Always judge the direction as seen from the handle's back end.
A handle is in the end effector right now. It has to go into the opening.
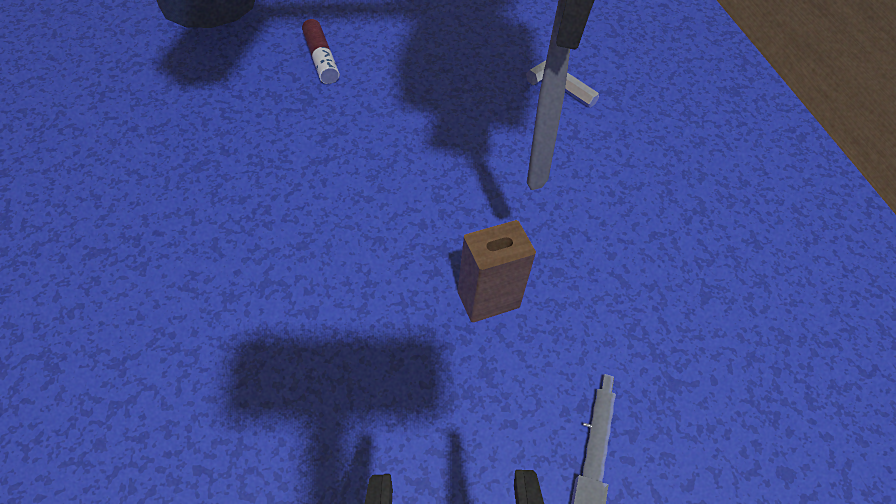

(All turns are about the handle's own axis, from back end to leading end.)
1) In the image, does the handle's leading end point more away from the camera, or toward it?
away
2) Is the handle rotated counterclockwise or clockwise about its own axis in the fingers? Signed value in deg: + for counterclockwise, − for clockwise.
29
